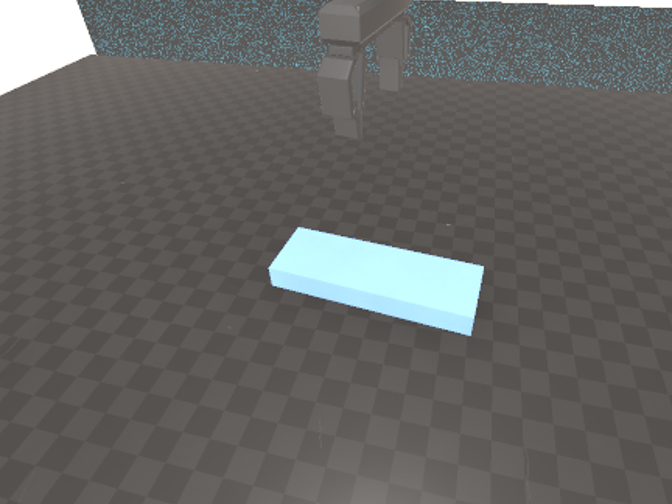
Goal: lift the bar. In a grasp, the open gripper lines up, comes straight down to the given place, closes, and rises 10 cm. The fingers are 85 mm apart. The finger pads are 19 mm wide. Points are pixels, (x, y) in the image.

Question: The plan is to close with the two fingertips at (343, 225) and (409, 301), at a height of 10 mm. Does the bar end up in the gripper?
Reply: No.
